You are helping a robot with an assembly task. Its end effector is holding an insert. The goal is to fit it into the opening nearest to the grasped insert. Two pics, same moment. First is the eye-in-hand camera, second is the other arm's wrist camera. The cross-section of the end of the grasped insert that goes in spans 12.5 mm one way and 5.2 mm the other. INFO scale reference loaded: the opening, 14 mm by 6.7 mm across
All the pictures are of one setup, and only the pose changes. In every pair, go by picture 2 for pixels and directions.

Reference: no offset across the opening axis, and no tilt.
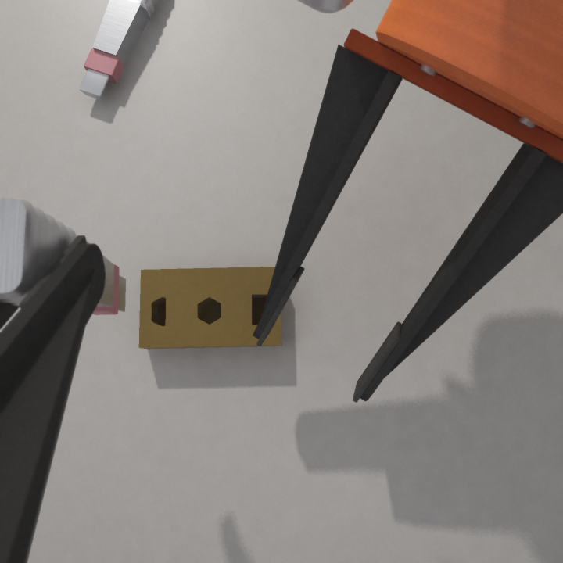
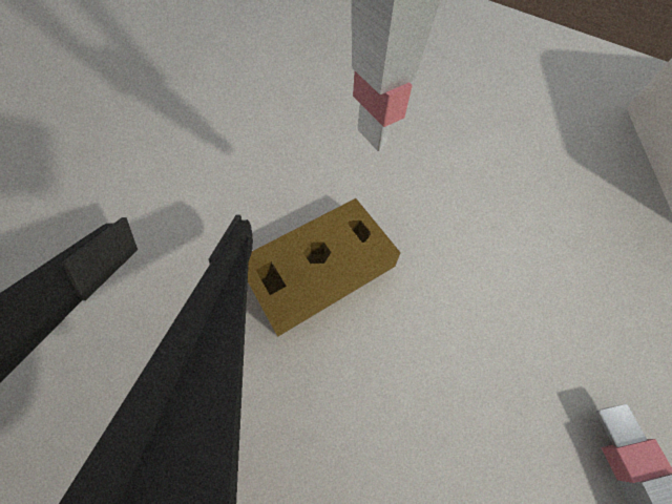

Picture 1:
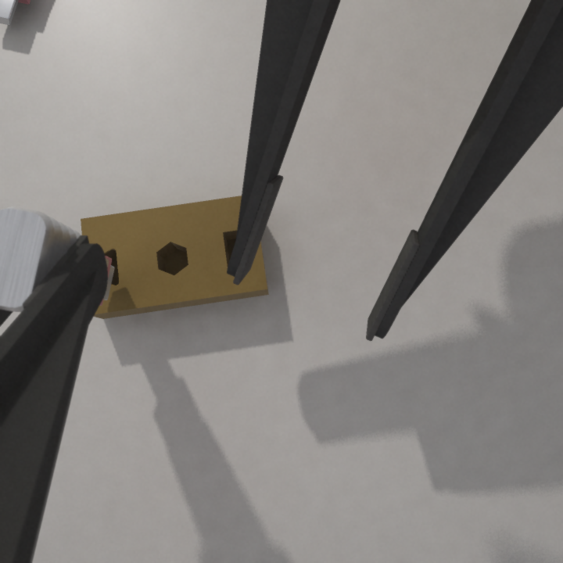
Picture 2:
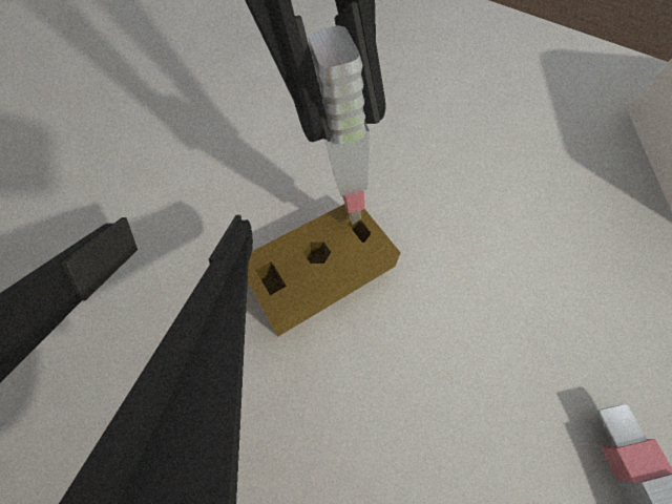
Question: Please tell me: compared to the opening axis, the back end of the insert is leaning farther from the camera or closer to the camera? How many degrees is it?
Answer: Farther, 1°

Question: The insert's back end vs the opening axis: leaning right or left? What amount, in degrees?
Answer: Left, 8°

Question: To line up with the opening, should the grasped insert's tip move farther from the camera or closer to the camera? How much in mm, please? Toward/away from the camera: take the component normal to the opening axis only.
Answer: Closer, 5 mm

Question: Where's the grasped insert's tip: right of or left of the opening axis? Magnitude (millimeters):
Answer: Left, 4 mm

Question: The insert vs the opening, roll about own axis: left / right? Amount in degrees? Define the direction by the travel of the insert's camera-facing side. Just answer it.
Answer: Left, 19°

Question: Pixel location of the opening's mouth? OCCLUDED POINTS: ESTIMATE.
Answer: (360, 229)
